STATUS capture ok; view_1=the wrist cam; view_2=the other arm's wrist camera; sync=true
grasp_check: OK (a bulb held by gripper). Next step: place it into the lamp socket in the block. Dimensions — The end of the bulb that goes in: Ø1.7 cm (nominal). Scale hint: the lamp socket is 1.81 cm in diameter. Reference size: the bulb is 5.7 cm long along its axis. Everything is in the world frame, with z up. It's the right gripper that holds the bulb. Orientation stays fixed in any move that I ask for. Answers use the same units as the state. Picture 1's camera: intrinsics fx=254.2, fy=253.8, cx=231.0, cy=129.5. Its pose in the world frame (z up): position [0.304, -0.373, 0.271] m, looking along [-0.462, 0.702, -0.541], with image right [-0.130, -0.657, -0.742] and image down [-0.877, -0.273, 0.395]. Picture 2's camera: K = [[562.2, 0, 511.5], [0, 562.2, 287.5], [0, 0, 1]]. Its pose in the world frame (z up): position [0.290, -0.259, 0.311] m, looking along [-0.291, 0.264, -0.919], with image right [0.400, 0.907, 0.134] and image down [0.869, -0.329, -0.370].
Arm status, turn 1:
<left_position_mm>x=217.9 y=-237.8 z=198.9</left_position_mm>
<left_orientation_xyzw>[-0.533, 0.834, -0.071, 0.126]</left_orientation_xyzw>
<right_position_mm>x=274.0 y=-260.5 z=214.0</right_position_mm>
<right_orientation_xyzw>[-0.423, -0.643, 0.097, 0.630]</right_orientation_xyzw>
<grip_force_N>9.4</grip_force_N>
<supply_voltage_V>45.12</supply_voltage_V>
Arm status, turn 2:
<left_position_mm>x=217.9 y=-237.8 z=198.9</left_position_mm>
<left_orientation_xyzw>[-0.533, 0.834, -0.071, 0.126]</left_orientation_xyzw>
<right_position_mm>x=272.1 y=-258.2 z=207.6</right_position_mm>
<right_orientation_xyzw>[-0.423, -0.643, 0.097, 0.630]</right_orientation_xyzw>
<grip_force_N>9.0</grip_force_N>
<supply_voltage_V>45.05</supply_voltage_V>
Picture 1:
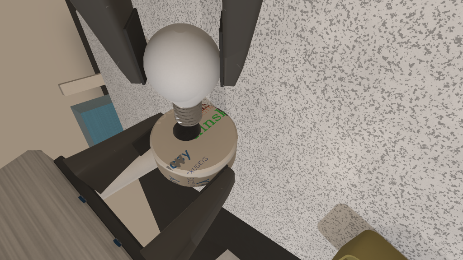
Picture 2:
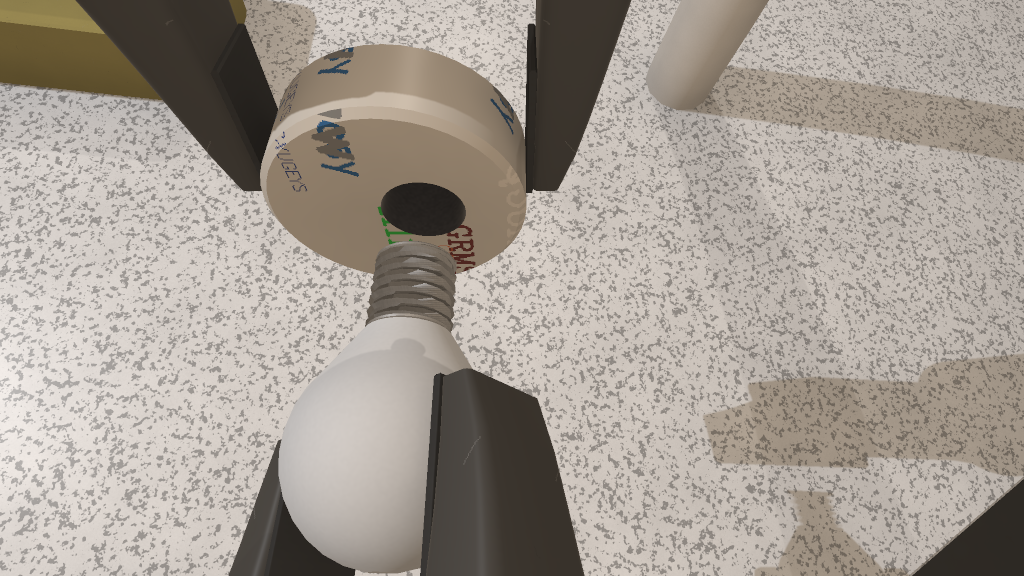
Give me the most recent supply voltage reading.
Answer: 45.05 V
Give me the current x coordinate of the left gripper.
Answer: 217.9
